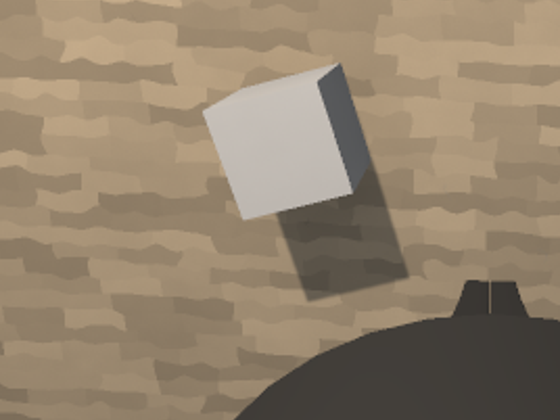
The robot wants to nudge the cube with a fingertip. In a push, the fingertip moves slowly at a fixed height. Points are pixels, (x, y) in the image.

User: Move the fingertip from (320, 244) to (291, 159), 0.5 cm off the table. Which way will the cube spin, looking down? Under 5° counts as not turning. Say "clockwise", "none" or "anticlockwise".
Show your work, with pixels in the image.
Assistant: In the image, it goes mostly up.
The center of mass is at (294, 137). Projected to the push's height, it's at (305, 127).
The push's line passes left of the center of mass.
Pushing up, left of the center of mass, turns it clockwise.
Answer: clockwise
